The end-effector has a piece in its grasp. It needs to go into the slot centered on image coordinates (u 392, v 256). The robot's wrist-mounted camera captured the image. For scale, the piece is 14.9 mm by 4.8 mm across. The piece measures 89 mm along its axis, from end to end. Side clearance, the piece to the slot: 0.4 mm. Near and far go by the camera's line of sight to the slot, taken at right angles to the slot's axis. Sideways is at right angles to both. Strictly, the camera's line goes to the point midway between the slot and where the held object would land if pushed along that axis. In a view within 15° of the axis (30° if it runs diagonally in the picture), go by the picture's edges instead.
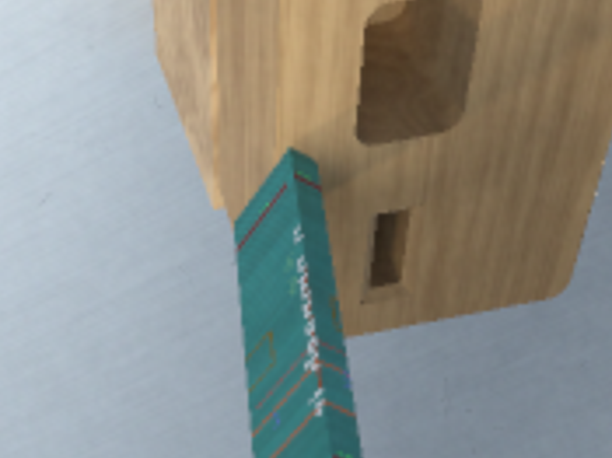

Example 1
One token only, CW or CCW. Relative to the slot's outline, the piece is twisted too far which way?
CW
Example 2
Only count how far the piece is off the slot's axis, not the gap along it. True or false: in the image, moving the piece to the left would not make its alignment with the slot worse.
False
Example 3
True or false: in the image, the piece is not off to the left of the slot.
False
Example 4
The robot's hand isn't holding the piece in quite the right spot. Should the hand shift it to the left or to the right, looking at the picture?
It should shift it to the right.
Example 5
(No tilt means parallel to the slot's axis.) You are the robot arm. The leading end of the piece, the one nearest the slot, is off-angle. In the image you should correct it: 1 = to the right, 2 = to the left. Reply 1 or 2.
2
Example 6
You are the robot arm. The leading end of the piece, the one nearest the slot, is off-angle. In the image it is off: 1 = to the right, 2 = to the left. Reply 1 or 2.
1
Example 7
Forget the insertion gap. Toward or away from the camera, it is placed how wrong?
Too much toward the camera
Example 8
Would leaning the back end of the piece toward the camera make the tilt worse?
Yes
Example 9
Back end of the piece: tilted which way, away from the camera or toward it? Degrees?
Toward the camera, 9°
